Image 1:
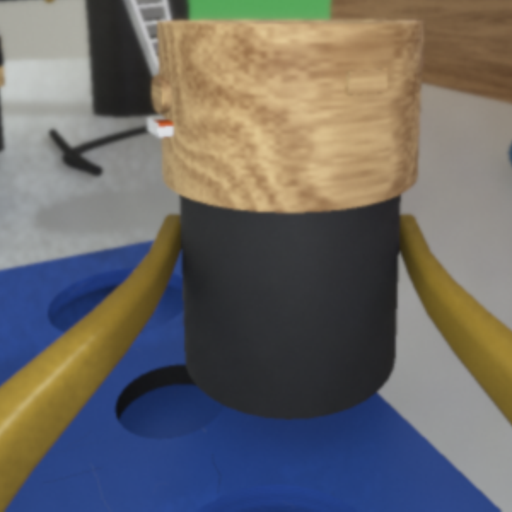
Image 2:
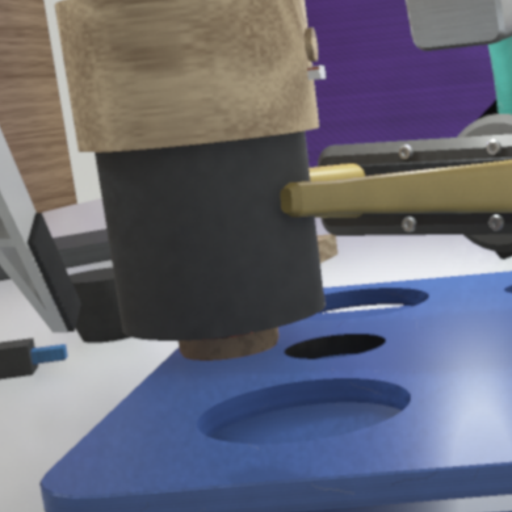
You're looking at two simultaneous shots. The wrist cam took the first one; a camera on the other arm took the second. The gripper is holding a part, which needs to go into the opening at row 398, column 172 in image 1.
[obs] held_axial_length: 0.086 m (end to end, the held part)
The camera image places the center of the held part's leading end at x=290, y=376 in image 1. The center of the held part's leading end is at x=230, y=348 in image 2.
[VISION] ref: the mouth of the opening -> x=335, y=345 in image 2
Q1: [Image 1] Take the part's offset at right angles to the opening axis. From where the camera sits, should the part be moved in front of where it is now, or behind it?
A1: in front
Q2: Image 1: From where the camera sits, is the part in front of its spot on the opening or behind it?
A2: behind
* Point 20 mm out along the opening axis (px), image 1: x=169, y=318
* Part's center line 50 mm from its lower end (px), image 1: x=290, y=179
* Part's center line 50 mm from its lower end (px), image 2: x=202, y=149
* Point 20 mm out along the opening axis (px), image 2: x=325, y=265
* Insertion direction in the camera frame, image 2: [0.09, 0.97, 0.22]
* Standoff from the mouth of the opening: 0 mm
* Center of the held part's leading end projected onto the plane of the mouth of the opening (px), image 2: x=230, y=348
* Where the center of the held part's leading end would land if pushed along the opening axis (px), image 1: x=290, y=377
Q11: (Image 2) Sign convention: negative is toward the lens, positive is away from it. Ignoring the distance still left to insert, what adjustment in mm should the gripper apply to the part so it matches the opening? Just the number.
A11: -12
